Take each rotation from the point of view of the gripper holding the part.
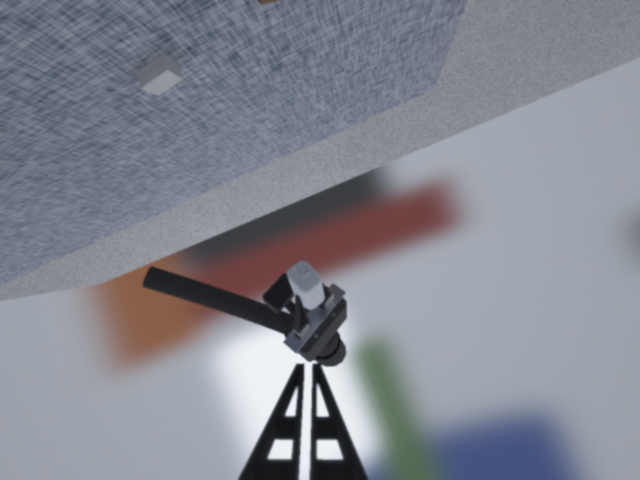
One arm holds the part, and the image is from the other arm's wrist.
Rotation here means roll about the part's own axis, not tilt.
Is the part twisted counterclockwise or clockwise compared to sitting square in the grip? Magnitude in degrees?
counterclockwise, 11 degrees
